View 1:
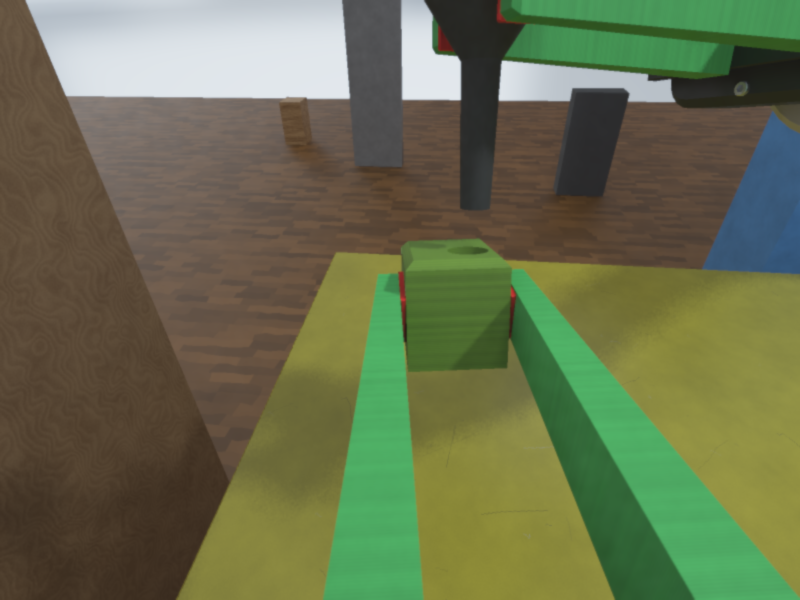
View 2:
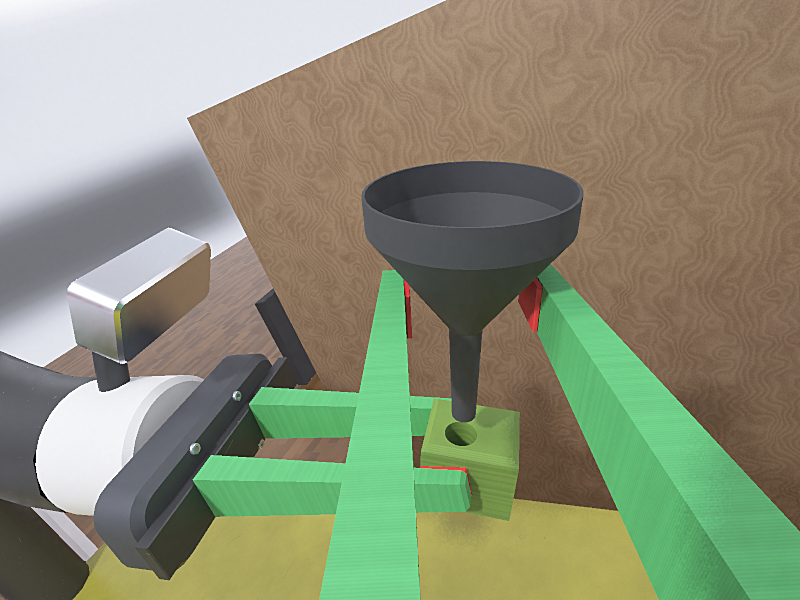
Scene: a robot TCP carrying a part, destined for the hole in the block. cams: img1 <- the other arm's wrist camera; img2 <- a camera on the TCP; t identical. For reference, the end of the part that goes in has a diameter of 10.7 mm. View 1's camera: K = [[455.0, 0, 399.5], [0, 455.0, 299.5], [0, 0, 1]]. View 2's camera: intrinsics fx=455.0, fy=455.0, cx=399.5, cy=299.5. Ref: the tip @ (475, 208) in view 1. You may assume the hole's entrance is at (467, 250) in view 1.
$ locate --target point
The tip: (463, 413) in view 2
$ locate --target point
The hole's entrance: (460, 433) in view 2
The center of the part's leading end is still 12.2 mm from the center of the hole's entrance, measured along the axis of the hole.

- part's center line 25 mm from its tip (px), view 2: (464, 358)

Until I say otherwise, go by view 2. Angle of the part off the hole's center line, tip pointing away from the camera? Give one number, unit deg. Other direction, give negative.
1

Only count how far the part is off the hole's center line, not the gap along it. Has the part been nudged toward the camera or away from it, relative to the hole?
Toward it

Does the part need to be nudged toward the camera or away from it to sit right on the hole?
Away from it
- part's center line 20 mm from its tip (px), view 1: (478, 134)
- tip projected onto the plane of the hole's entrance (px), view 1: (474, 249)

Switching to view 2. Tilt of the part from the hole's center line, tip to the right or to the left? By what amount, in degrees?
3° right
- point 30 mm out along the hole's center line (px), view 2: (466, 371)
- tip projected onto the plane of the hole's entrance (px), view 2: (461, 437)
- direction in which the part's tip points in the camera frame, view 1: [0.01, 0.94, 0.34]

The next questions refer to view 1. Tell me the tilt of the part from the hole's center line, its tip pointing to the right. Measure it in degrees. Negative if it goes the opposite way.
-1

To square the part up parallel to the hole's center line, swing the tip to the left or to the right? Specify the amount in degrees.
1° right
